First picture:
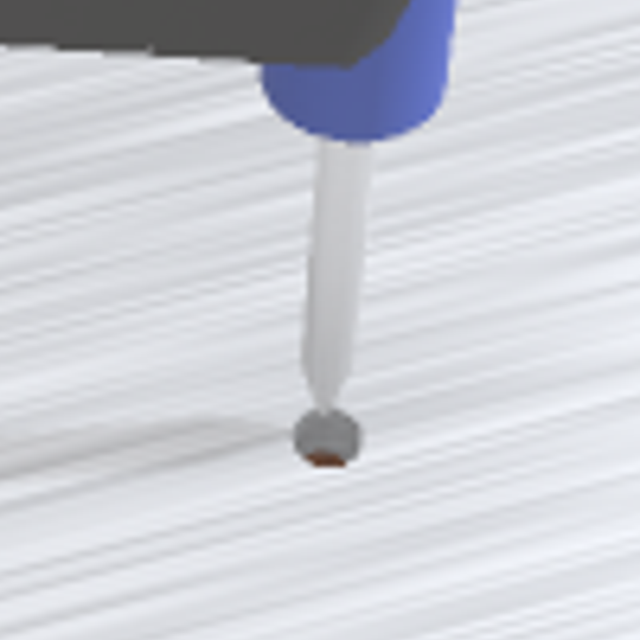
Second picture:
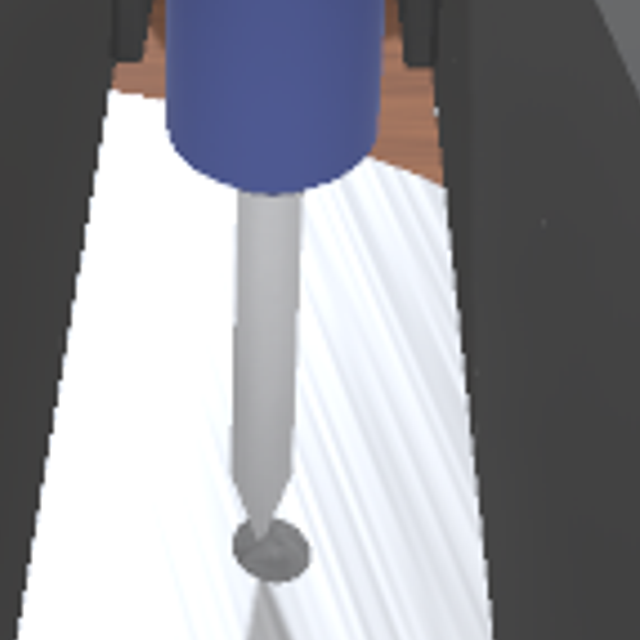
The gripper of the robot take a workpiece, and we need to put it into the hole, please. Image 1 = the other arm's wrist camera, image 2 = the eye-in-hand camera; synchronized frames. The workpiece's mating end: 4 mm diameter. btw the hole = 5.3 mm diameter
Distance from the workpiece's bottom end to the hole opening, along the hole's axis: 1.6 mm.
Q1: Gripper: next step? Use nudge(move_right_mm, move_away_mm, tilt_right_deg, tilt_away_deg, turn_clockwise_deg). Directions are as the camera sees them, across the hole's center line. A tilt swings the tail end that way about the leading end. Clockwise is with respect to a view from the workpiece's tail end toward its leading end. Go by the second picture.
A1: nudge(1.0, 0.7, 10, 2, 0)
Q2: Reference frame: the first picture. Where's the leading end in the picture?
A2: (322, 414)
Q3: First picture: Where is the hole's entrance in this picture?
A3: (327, 437)
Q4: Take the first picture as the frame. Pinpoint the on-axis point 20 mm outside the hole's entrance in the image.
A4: (343, 293)
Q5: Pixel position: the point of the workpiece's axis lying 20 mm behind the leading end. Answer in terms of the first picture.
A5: (339, 228)
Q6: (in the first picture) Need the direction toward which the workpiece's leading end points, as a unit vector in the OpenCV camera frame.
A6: [-0.02, 0.61, 0.79]
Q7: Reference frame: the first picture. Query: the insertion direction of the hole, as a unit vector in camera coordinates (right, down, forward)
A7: [-0.01, 0.46, 0.89]
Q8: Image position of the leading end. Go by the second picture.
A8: (259, 535)
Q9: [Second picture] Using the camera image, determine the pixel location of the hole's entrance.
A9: (271, 549)
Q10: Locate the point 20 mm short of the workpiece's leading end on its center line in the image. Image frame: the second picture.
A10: (266, 306)
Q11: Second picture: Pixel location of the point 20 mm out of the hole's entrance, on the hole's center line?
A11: (335, 328)
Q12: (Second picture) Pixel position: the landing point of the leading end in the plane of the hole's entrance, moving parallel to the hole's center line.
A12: (254, 552)
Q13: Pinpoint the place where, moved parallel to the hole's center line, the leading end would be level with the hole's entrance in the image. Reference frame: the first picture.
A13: (321, 425)
